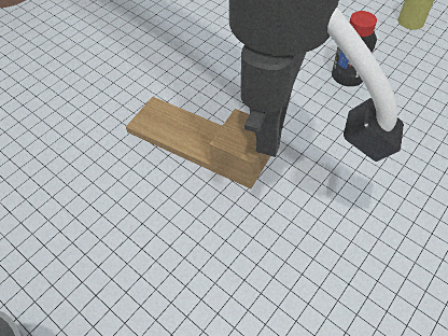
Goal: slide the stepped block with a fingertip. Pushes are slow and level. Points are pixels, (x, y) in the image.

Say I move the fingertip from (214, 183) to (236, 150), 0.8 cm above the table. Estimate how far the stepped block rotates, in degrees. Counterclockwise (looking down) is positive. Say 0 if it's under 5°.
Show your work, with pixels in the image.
In the image, it goes mostly up.
The center of mass is at (220, 142). Projected to the push's height, it's at (221, 147).
The push's line passes right of the center of mass.
Pushing up, right of the center of mass, turns it counterclockwise.
Answer: 24
